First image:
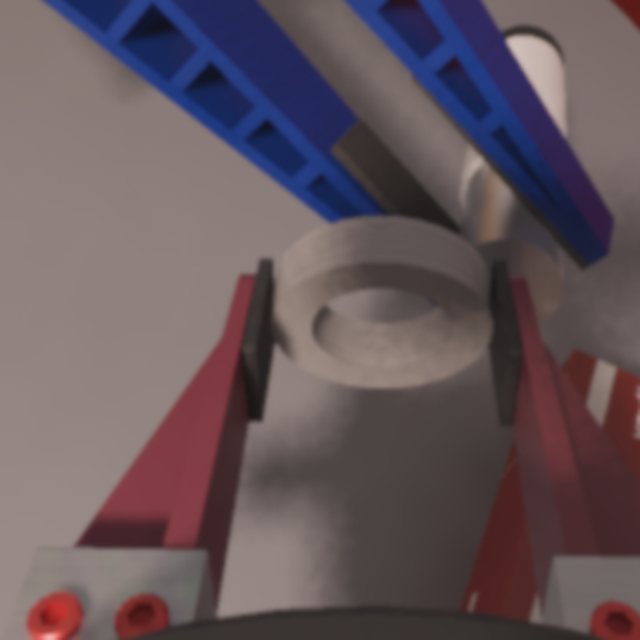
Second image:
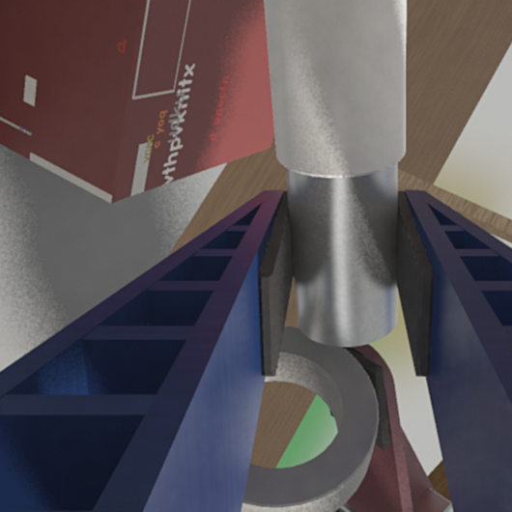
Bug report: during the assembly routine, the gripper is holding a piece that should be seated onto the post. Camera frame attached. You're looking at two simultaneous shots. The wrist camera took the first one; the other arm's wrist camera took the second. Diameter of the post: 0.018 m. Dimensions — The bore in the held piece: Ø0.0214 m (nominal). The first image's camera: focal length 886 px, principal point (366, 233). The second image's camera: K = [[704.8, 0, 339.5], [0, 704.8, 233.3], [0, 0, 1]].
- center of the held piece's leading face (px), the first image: (382, 284)
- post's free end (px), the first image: (507, 286)
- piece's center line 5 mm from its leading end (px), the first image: (381, 310)
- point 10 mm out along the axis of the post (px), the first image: (504, 322)
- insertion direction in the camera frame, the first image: [0.17, -0.51, 0.84]
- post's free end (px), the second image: (347, 317)
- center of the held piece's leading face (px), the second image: (277, 406)
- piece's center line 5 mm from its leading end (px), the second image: (276, 422)
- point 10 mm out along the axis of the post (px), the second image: (349, 363)
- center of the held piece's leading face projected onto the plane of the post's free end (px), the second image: (274, 373)
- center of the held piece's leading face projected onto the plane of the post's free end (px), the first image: (388, 262)

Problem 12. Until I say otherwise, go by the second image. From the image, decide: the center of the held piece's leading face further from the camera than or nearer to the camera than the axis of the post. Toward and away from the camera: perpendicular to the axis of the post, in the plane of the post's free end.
nearer

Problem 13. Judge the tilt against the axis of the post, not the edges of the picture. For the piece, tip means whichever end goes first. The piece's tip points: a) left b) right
b

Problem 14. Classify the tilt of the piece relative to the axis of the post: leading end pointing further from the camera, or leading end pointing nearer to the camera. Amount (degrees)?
19° nearer

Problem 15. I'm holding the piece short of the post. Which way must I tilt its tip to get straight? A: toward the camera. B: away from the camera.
B

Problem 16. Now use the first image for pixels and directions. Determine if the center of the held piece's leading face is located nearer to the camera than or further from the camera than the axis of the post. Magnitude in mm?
0.5 mm nearer
